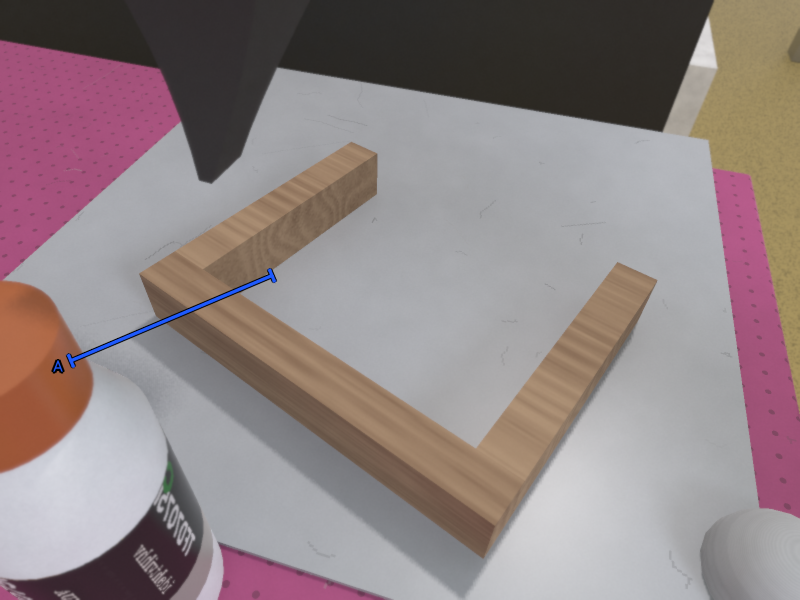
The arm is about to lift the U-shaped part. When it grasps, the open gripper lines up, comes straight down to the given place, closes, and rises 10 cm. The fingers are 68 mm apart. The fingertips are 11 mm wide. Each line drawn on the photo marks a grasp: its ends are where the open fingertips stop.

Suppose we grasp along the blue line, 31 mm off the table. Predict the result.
The fingers miss it, and close on air.
